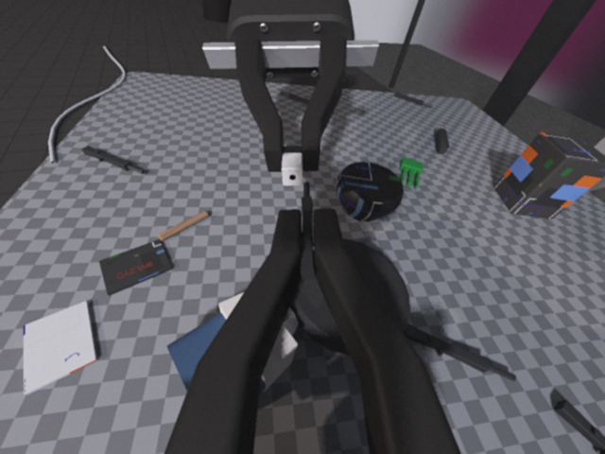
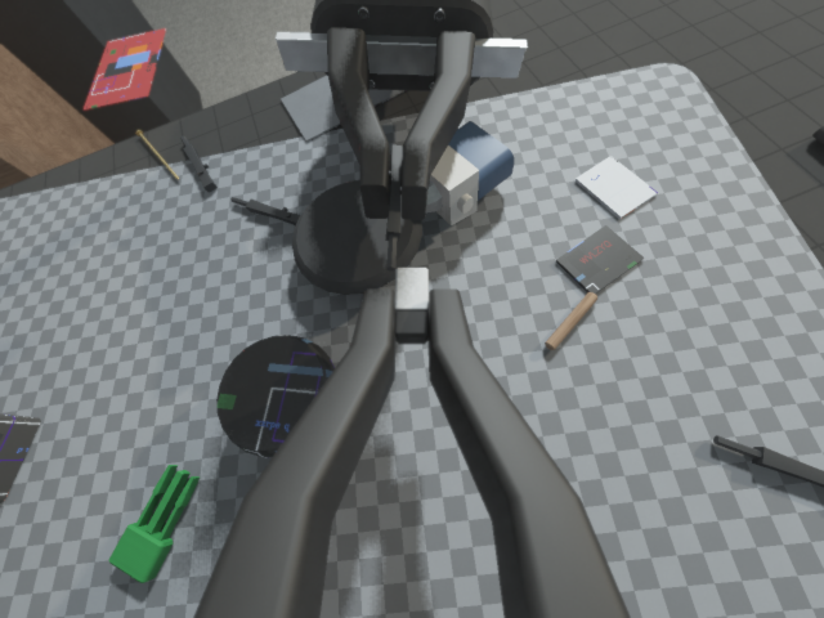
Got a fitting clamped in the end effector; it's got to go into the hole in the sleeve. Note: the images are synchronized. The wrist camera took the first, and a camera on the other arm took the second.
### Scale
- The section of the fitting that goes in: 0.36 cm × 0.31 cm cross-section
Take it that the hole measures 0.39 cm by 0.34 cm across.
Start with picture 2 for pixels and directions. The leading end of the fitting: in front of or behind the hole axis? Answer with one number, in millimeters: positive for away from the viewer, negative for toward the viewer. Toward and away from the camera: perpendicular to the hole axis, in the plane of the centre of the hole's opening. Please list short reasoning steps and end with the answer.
Picture 2: leading end at (391, 269), hole at (412, 274)
Picture 1: leading end at (306, 183), hole at (292, 177)
Let g be the gap along the axis, d the offset away from picture 2's camera, and s the offset to the right in picture 2
s ≈ -7.5 mm
In picture 2 it looks 2.1 mm out along the axis: 0.9 g - 0.44 d - 0.01 s = 2.1
In picture 1 it looks 3.2 mm out along the axis: 0.59 g + 0.81 d + 0.06 s = 3.2
Solving: g = 3.3 mm, d = 2.1 mm
Final answer: 2.1

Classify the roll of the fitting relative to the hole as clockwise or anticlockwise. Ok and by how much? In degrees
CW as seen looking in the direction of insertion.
Unclear from this view: somewhere between 17° clockwise and 25° anticlockwise. A closer look or another angle would help.

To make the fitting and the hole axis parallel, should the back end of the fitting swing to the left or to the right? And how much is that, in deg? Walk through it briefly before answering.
Leading end at (391, 269)
50 mm back along its center line: (396, 162)
If it were straight, that would be at (393, 160)
The difference has a component of 2.8 px to the right
At about 2.42 px/mm, that's 2.8 / 2.42 = 1.2 mm
Its back end leans asin(1.2 / 50) = 1° that way, so its leading end points to the left
Final answer: left, 1°
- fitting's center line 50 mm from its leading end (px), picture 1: (307, 262)
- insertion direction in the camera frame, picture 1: [-0.02, -0.73, 0.68]
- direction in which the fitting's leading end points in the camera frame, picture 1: [0.00, -0.74, 0.67]
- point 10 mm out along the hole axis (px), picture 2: (412, 250)
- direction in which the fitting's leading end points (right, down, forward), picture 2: [-0.02, 0.93, -0.37]
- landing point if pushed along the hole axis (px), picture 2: (390, 277)
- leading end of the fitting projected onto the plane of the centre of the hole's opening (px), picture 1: (306, 180)

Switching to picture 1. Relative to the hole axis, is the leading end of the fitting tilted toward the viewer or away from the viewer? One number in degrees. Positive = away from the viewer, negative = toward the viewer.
-1

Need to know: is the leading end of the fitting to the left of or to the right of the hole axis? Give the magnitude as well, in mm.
right, 7.5 mm
